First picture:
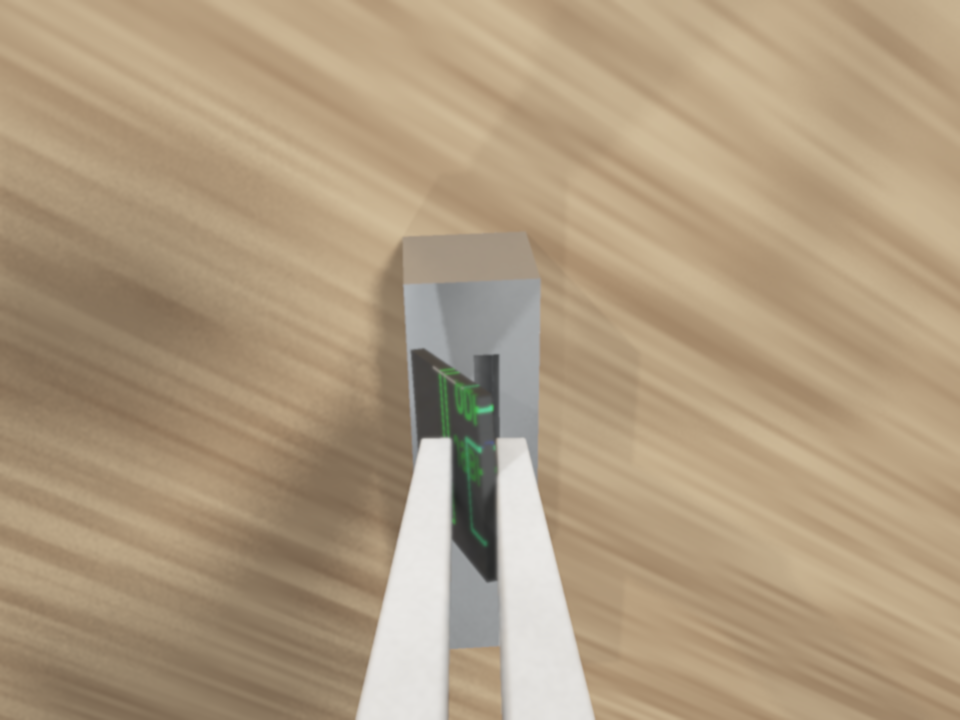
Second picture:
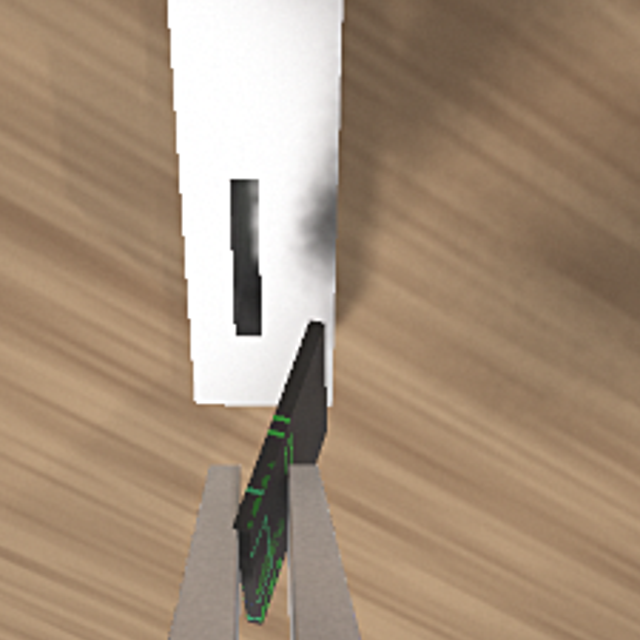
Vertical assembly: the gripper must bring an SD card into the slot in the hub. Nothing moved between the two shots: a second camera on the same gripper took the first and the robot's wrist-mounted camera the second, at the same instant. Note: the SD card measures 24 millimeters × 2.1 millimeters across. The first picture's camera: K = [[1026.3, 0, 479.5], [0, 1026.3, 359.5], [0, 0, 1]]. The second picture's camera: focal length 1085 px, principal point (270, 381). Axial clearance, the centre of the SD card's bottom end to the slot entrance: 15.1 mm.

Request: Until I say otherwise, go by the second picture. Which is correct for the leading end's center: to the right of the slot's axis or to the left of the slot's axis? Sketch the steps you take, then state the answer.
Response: Leading end at (319, 377), slot at (246, 261)
Gap along the axis ≈ 15.1 mm
Pushed straight in, it lands at (321, 317)
Its miss has a component of 79.9 px to the right
Scale that way ≈ 6.85 px/mm
Offset = 79.9 / 6.85 = 11.7 mm
So: Right

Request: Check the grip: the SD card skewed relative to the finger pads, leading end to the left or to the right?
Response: Right

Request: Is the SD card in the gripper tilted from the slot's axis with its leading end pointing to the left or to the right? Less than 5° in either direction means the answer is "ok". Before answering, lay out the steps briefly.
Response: Leading end at (319, 377)
30 mm back along its center line: (252, 566)
If it were straight, that would be at (313, 532)
The difference has a component of 56.6 px to the left
At about 8.47 px/mm, that's 56.6 / 8.47 = 6.7 mm
Its rear end leans asin(6.7 / 30) = 13° that way, so its leading end points to the right
So: Right

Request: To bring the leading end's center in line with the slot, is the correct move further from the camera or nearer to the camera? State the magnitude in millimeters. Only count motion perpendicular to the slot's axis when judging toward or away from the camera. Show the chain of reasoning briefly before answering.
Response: The second picture: leading end at (319, 377), slot at (246, 261)
The first picture: leading end at (422, 426), slot at (487, 422)
Let g be the gap along the axis, d the offset away from the second picture's camera, and s the offset to the right in the second picture
s ≈ 11.7 mm
In the second picture it looks 14.2 mm out along the axis: 0.51 g + 0.86 d - 0.06 s = 14.2
In the first picture it looks -1.0 mm out along the axis: 0.53 g - 0.83 d - 0.17 s = -1.0
Solving: g = 15.0 mm, d = 8.4 mm
So: Nearer, 8.4 mm

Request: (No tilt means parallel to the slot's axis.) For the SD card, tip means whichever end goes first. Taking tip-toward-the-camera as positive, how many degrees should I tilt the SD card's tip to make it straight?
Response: -17 degrees

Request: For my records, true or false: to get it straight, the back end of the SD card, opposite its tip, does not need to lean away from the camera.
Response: True
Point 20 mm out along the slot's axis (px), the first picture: (497, 491)
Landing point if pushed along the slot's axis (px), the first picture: (420, 377)

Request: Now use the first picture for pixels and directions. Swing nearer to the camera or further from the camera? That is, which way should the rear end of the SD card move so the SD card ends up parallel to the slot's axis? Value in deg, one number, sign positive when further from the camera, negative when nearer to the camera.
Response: +15
